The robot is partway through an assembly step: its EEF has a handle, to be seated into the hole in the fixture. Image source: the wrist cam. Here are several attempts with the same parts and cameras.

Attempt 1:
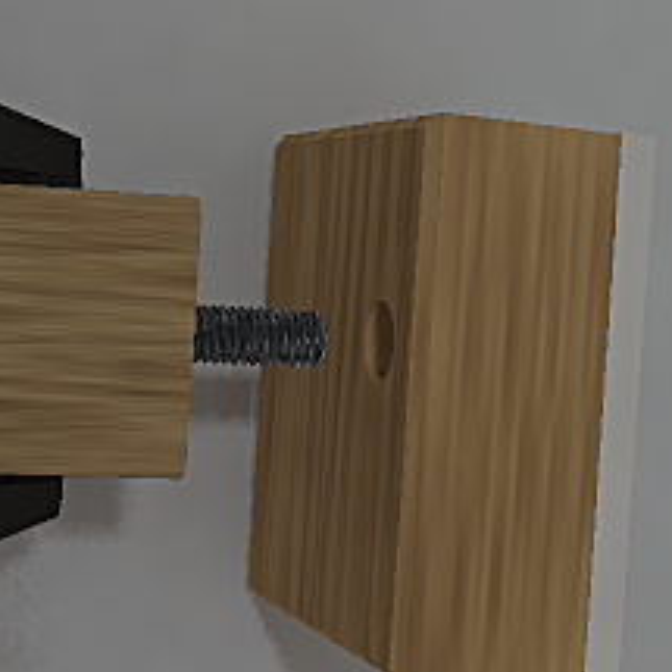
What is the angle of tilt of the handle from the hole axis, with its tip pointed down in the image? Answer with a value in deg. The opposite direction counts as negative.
0
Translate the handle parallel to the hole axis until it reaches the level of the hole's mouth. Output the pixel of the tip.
(366, 342)

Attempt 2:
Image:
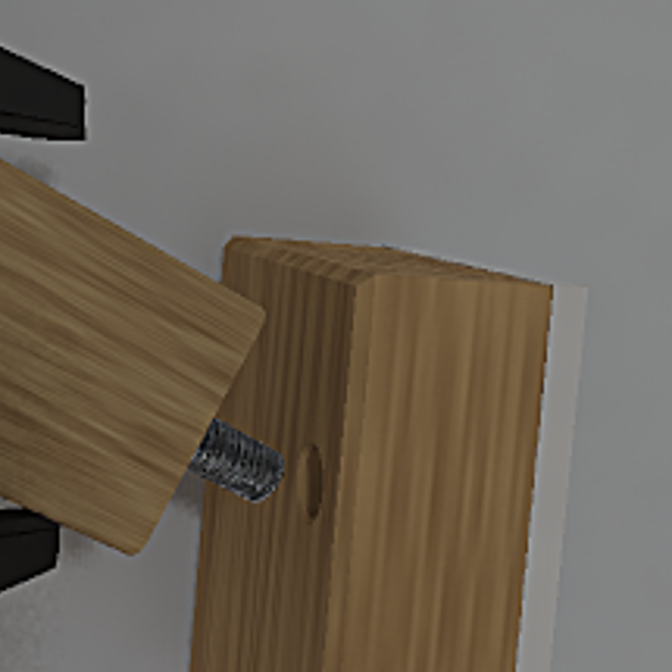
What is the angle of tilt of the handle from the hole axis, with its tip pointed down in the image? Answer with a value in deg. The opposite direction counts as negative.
+24
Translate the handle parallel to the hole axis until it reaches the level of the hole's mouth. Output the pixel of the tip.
(301, 478)

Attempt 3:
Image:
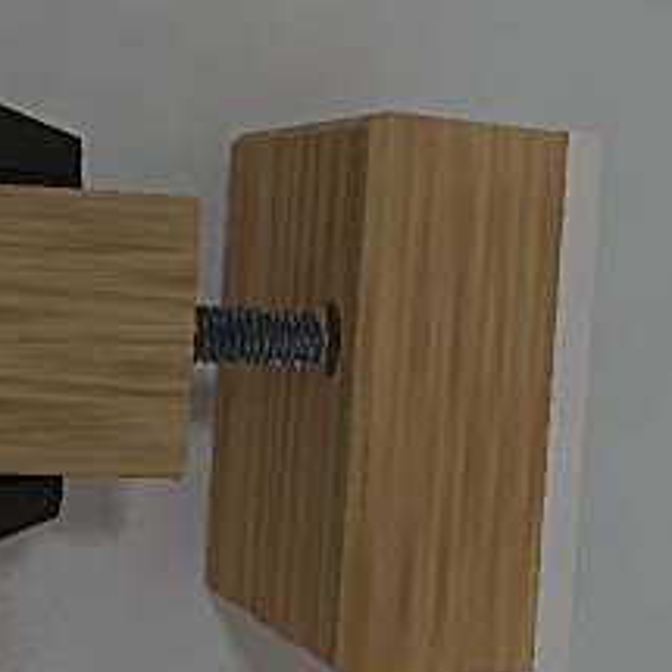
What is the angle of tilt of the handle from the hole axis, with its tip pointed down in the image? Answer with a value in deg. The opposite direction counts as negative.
0
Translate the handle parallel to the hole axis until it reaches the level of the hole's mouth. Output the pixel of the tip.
(326, 340)

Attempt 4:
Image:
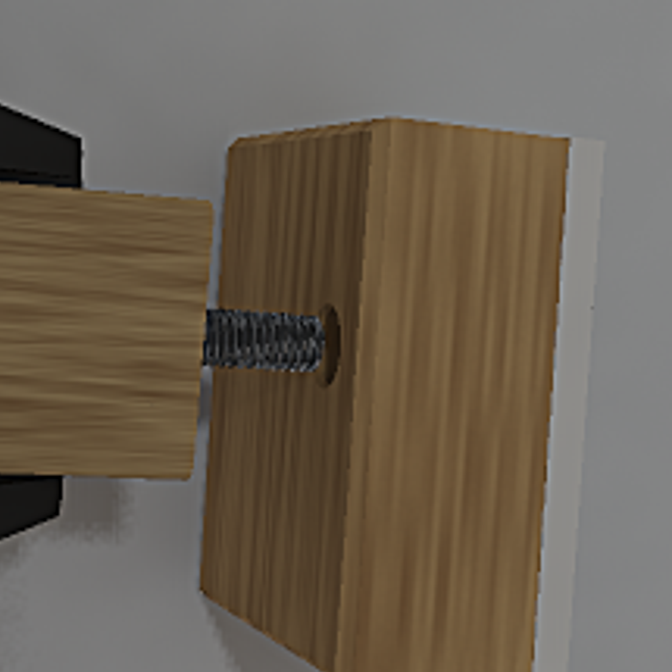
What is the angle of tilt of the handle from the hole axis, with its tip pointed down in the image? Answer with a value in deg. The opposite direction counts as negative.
+1
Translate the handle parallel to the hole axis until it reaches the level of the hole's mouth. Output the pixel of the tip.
(317, 344)

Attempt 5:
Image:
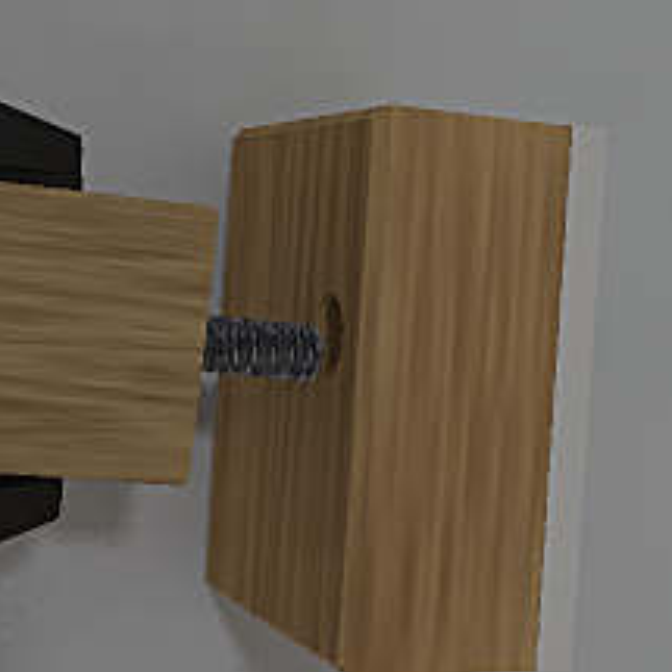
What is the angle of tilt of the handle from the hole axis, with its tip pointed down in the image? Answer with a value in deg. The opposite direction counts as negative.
+3
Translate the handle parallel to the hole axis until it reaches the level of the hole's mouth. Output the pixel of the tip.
(316, 353)

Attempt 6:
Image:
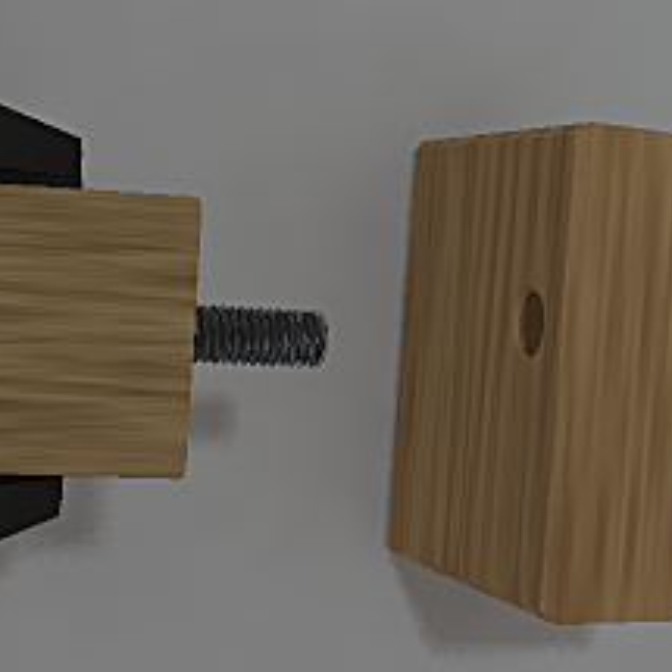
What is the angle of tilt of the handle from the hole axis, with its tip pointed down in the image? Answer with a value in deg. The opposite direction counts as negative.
0
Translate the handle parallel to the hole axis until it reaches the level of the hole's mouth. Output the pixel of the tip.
(567, 353)

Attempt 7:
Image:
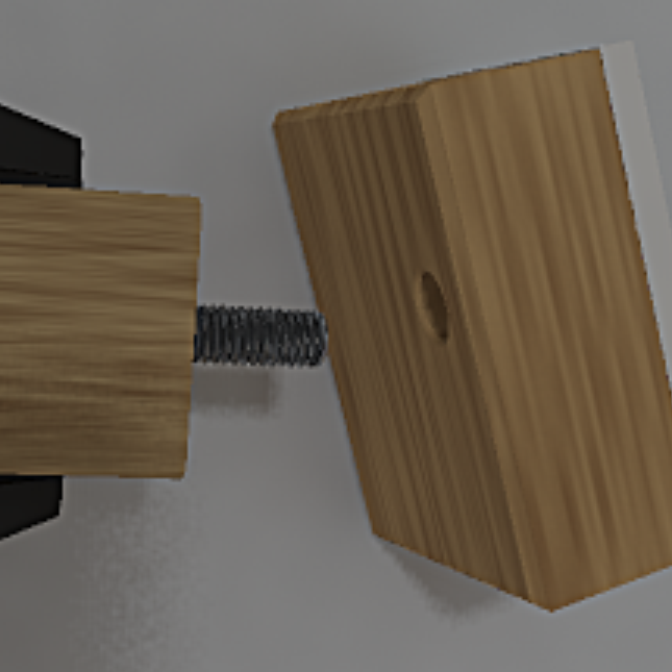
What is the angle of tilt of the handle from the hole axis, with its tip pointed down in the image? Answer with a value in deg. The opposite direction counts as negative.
+18
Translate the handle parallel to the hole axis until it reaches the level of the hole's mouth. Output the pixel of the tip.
(436, 307)

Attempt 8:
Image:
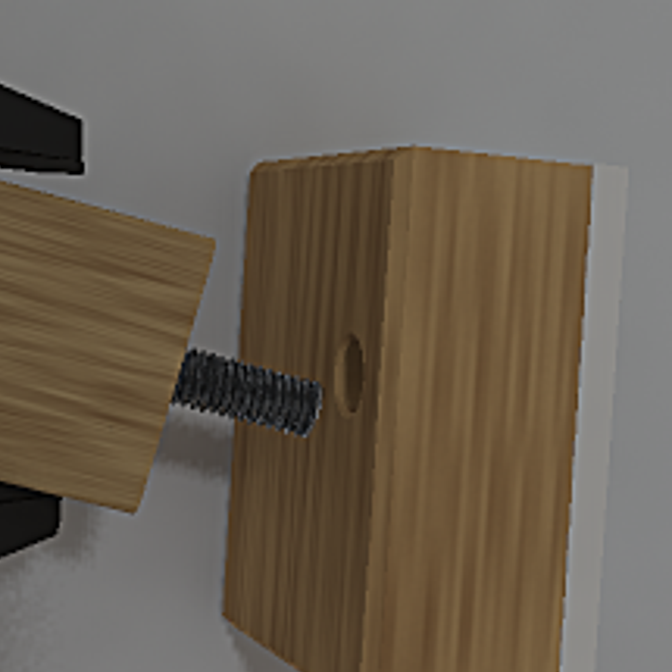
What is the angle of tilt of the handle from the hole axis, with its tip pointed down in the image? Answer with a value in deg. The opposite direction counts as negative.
+13
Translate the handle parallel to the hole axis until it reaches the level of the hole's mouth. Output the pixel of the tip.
(340, 411)
